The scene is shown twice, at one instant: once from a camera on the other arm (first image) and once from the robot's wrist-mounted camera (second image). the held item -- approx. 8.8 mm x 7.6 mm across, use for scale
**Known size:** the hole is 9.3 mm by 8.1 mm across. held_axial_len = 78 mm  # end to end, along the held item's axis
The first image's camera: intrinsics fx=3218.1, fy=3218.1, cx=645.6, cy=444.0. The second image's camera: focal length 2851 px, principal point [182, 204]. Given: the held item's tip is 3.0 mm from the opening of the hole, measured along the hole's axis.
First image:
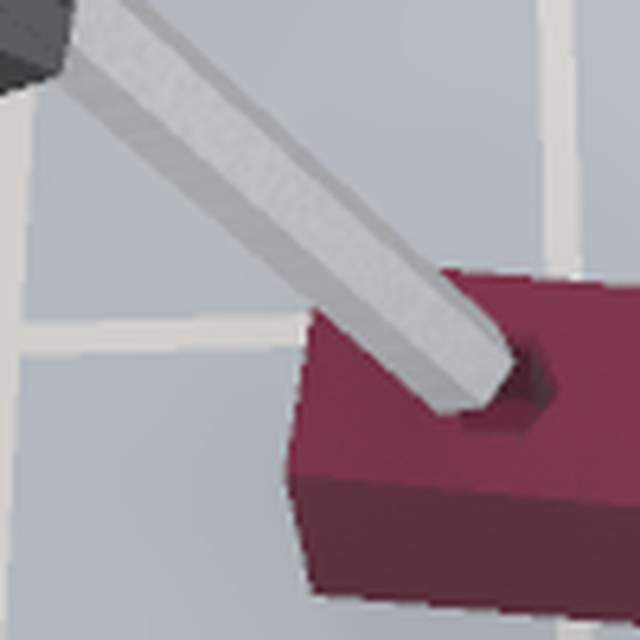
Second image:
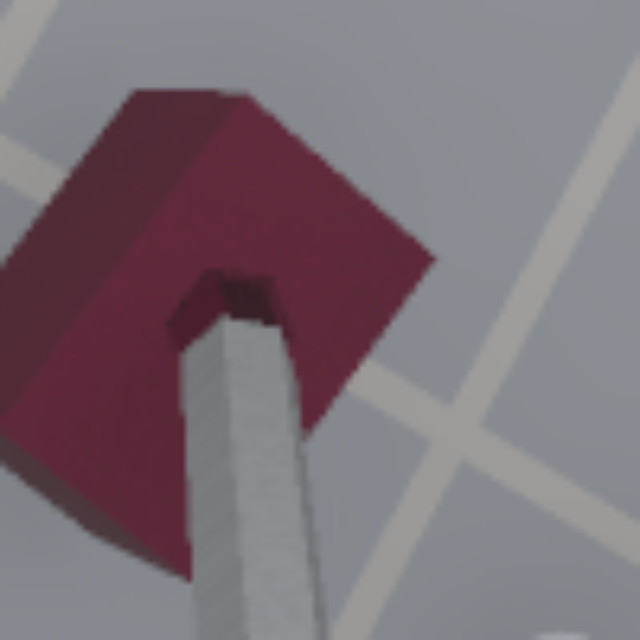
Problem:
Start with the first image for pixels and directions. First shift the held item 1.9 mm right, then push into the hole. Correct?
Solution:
Not yet. Swing the held item's rear end 28° right and 7° closer to the camera, pivoting on its tip. Then make that move, and guide it straight in.
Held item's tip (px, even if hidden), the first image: [472, 372]
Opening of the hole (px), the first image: [496, 384]
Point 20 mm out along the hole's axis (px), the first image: [485, 264]
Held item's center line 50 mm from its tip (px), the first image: [105, 46]
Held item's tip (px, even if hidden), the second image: [238, 363]
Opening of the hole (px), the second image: [230, 335]
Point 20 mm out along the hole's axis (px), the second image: [338, 361]
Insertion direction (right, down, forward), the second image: [-0.36, -0.05, 0.93]
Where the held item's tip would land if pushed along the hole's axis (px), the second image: [223, 359]
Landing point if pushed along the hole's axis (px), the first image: [474, 389]

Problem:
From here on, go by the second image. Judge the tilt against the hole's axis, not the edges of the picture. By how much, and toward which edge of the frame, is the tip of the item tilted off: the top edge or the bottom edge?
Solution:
26° toward the top edge

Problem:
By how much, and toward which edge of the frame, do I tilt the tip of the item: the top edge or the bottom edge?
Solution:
26° toward the bottom edge

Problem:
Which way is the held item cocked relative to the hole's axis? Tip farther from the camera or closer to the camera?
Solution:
Farther

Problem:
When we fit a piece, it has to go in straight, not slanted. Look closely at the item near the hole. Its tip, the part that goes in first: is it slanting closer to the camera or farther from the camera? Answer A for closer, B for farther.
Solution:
B
